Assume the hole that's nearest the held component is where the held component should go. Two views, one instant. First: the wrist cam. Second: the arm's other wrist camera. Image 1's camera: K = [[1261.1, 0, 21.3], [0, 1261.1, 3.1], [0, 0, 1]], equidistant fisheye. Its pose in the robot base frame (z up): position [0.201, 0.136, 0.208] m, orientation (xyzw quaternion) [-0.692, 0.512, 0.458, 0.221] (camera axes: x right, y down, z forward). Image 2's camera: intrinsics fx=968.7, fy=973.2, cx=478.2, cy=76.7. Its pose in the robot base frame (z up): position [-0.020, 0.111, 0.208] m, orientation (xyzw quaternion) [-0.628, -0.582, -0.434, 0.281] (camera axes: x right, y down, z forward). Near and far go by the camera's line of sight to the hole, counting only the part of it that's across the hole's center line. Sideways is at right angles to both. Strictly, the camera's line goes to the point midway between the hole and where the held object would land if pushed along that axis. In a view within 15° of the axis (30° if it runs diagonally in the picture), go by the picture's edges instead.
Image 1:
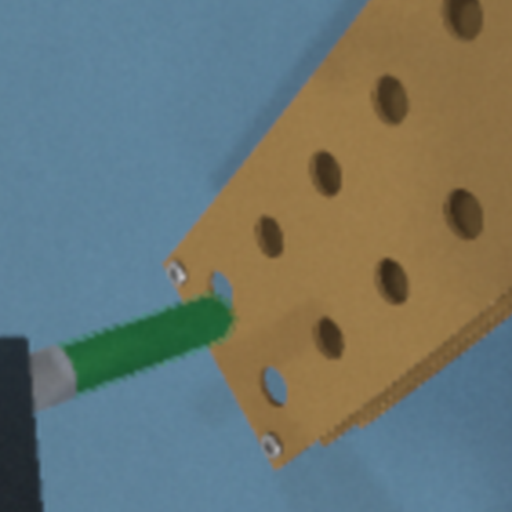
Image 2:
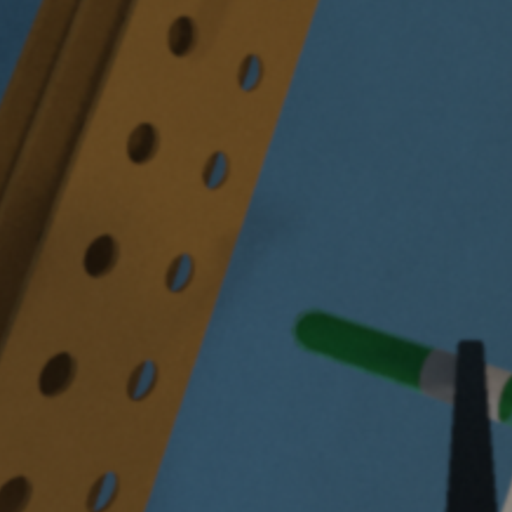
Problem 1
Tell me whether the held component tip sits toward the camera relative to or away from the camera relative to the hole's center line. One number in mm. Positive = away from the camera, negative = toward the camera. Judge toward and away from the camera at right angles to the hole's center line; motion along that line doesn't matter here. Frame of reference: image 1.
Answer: -0.3
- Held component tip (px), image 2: [296, 324]
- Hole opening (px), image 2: [102, 256]
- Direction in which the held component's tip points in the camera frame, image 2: [-0.87, -0.15, 0.46]
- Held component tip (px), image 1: [230, 311]
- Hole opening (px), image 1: [463, 214]
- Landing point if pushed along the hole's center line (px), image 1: [465, 217]
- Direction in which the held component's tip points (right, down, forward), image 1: [0.86, -0.16, 0.48]
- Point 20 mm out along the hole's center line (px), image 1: [392, 244]
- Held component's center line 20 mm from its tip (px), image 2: [376, 352]
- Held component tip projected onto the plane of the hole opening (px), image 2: [99, 256]

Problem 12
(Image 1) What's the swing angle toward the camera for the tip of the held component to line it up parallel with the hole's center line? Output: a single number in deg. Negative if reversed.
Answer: 0

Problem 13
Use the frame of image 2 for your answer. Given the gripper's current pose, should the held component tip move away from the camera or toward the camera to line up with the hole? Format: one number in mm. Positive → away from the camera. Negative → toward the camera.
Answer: 0.6

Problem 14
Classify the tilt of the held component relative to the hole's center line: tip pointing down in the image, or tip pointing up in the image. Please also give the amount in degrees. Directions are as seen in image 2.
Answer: 0°
